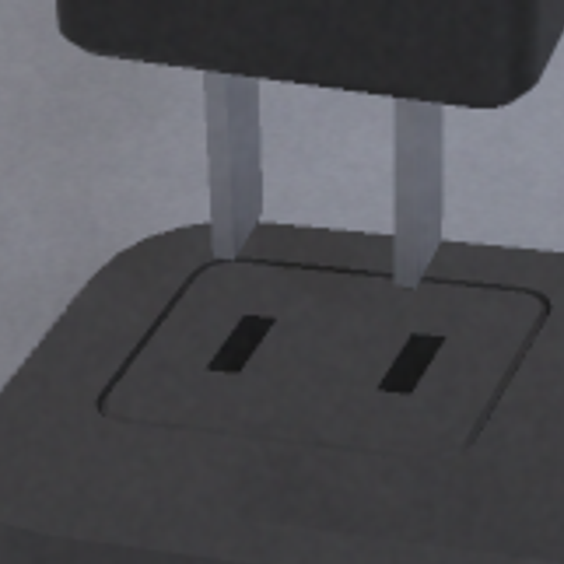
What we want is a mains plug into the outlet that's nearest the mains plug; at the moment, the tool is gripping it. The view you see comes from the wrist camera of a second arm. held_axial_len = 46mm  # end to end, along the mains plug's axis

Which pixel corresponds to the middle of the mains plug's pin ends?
[328, 252]
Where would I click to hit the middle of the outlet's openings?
[325, 353]
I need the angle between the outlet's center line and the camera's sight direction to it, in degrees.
58.6°
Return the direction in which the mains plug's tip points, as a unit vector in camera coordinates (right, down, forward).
[0.02, 0.70, 0.72]
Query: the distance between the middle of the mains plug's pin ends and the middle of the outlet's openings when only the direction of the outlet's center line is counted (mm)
8.0 mm
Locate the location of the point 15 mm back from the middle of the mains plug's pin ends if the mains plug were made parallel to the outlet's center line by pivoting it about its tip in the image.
[304, 44]
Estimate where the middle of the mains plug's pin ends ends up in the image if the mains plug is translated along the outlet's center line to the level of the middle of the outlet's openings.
[339, 354]
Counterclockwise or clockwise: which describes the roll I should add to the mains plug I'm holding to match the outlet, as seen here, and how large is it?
Clockwise, 3.5°.
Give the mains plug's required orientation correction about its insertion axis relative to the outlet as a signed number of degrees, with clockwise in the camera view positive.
3.5°
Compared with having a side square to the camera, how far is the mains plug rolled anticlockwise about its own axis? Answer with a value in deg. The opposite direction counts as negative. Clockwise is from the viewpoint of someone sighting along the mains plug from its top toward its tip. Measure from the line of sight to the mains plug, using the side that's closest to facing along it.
-17.9
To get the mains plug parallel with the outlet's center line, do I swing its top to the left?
Yes
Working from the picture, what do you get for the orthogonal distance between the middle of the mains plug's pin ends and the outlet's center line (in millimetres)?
1.0 mm
